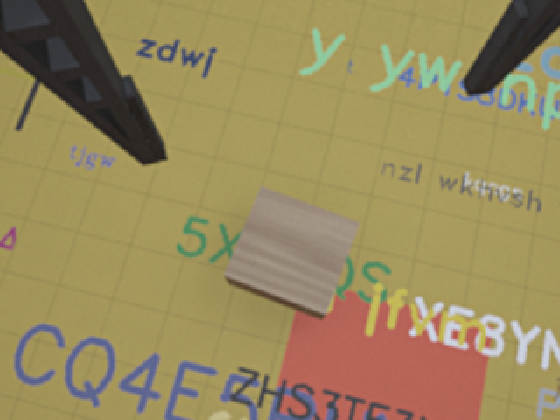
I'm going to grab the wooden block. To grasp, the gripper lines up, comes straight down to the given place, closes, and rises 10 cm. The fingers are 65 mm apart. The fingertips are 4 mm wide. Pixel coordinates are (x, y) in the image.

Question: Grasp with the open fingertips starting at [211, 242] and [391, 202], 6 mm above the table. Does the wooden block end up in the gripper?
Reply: No.
